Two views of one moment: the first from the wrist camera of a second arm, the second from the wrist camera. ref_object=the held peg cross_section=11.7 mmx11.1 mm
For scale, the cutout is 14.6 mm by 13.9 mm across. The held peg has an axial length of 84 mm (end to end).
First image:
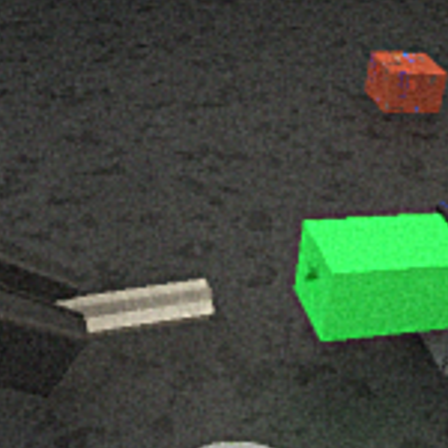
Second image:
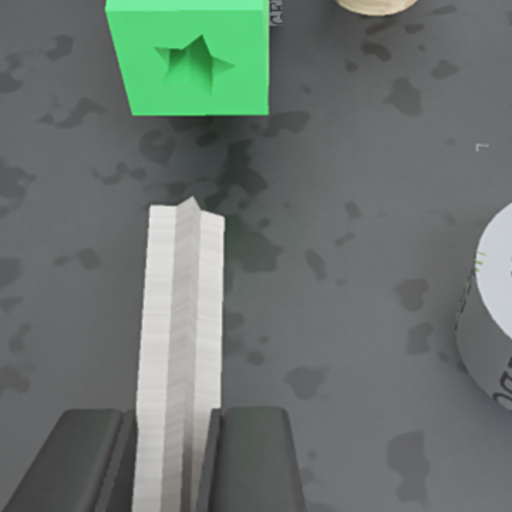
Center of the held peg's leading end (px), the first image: (209, 299)
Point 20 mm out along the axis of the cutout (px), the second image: (186, 156)
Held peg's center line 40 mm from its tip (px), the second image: (174, 457)

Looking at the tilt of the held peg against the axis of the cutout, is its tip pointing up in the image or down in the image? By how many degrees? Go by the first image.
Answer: Up, 1°
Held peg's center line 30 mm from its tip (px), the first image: (102, 315)
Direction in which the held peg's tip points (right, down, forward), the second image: [-0.03, -0.88, 0.47]

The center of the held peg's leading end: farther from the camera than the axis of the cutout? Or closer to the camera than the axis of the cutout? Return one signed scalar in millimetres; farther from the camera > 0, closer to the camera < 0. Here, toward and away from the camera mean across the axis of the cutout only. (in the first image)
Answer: 1.8

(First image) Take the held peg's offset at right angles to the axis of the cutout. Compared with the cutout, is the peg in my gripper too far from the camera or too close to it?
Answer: It's too far from the camera.
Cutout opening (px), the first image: (312, 281)

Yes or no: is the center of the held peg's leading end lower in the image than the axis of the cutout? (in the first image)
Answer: Yes

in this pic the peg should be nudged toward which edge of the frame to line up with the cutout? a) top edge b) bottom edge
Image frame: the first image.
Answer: a
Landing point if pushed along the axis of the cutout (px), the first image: (311, 288)
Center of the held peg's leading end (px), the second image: (185, 216)
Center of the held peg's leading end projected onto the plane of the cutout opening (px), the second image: (194, 77)
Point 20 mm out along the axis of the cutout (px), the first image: (244, 288)
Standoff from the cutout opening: 30.0 mm
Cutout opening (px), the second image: (193, 66)
